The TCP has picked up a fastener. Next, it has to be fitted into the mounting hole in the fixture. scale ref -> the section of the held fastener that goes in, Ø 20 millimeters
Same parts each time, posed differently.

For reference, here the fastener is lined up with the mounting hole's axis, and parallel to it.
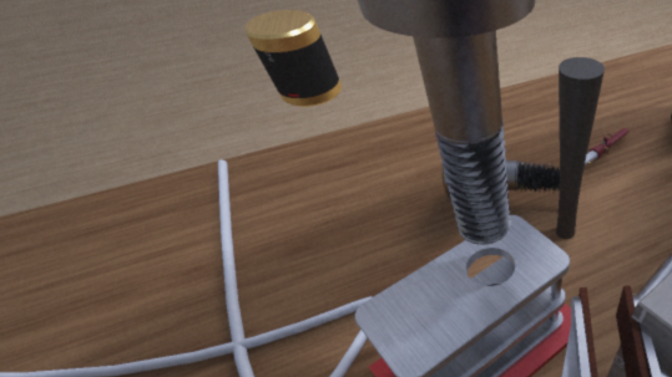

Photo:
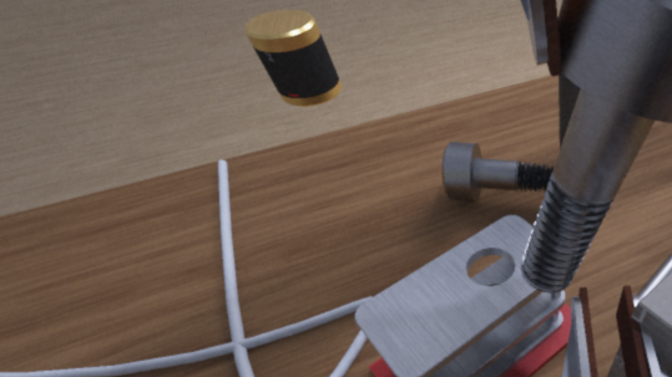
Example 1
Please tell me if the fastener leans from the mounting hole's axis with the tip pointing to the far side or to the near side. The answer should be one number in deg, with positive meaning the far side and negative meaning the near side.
-2
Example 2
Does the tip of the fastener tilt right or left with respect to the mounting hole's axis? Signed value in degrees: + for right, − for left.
-15
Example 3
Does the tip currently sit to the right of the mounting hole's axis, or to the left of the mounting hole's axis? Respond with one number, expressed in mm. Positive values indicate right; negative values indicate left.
+21.5
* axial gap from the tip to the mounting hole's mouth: 15.7 mm

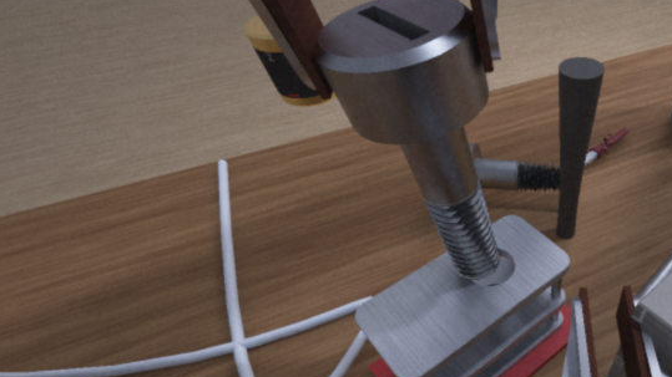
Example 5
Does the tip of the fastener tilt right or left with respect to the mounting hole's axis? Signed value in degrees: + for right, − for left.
+6
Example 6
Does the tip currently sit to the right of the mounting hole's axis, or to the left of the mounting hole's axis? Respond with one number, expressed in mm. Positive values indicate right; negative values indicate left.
-5.1
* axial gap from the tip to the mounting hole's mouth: 1.1 mm

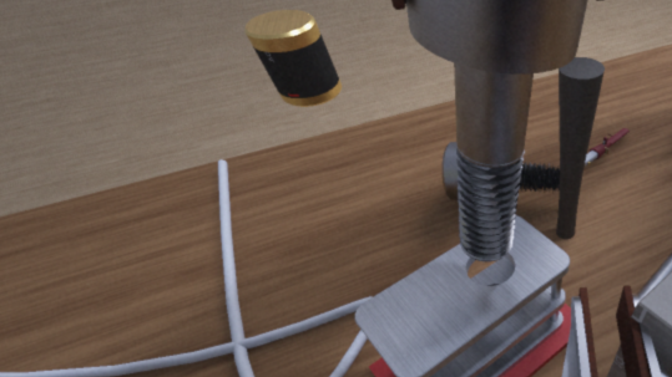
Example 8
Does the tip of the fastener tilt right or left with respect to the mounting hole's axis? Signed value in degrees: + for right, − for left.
-8
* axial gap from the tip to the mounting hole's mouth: 18.9 mm

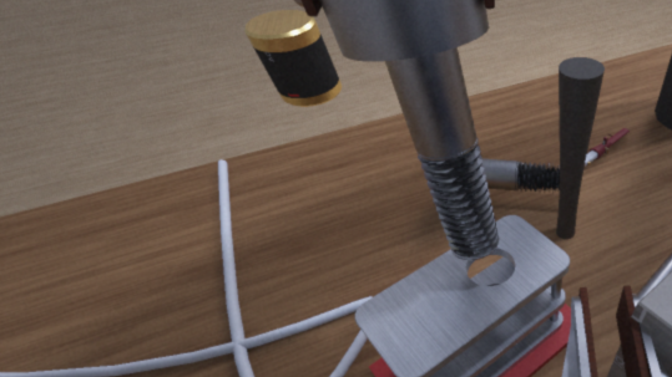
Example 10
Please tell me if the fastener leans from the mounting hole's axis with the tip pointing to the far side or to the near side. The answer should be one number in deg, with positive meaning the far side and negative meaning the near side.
-9
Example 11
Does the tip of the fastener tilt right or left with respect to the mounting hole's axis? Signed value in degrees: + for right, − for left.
+4
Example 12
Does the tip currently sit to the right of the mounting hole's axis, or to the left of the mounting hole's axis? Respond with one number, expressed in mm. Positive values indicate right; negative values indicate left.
-4.6
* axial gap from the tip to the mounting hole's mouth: 13.8 mm

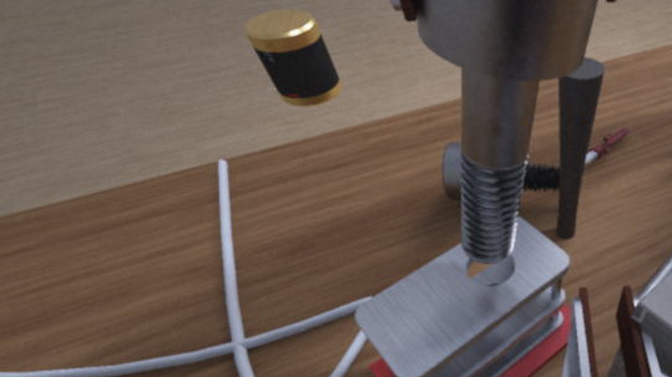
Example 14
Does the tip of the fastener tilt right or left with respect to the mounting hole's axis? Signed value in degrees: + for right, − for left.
-9
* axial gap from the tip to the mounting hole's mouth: 18.0 mm

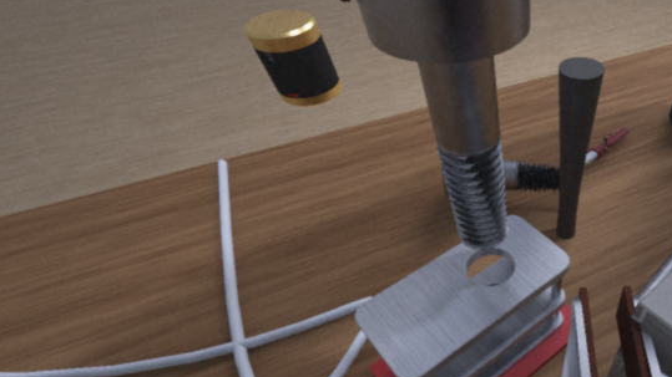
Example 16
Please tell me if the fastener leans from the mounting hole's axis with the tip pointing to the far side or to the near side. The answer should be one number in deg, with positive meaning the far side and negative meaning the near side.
0
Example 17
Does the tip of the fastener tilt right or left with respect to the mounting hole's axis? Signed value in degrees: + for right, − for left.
0
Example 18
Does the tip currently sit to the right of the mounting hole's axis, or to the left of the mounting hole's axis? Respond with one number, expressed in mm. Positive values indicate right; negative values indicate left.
-0.7
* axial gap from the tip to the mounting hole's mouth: 17.6 mm

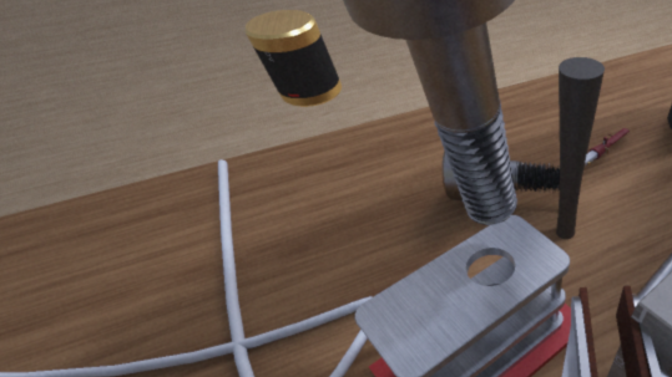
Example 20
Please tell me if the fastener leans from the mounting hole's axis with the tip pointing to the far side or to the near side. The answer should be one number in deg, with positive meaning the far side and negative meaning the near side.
+6
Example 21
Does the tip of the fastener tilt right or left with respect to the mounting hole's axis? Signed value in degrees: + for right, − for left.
+5
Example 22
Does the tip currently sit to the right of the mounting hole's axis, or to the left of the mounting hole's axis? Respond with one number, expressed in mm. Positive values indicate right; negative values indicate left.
+3.8
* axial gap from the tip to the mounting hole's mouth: 26.5 mm
